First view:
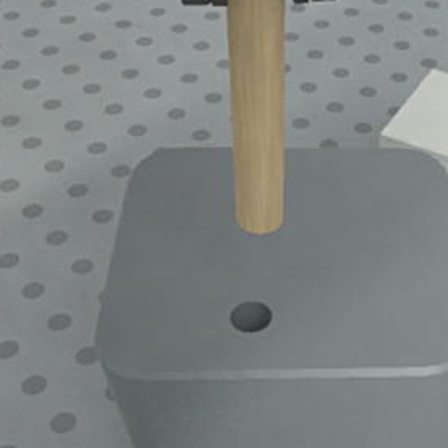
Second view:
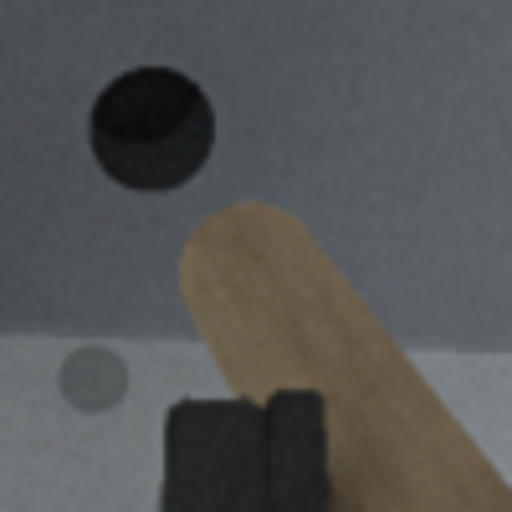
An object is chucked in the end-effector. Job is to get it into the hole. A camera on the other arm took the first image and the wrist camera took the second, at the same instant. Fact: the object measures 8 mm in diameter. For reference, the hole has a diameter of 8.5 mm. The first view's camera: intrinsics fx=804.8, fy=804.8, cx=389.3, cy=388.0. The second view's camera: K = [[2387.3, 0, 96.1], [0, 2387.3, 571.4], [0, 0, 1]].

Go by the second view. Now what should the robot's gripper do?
Tilt the object's tail end 4 degrees left, pivoting on its tip. Shift the object 4.1 mm left and 2.6 mm up in the image. Then slide it straight in.

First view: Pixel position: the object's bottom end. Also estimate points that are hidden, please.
(259, 217)

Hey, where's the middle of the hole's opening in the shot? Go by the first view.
(251, 316)

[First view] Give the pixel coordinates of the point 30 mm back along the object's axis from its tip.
(256, 57)

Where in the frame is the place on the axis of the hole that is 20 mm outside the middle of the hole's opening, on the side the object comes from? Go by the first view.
(241, 243)

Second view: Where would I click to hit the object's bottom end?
(249, 272)

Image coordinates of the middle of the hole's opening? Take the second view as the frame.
(152, 130)

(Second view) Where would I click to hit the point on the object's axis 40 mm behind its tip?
(401, 508)

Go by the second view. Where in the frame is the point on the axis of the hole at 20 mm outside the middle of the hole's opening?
(169, 194)

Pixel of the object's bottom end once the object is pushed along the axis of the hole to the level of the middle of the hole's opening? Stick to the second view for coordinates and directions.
(212, 168)

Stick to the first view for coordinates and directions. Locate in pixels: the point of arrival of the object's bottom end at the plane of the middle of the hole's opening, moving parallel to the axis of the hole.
(271, 325)

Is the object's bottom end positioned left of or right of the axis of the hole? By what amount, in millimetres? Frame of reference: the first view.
right, 3.9 mm

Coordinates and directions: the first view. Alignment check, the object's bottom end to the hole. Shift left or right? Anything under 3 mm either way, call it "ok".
left
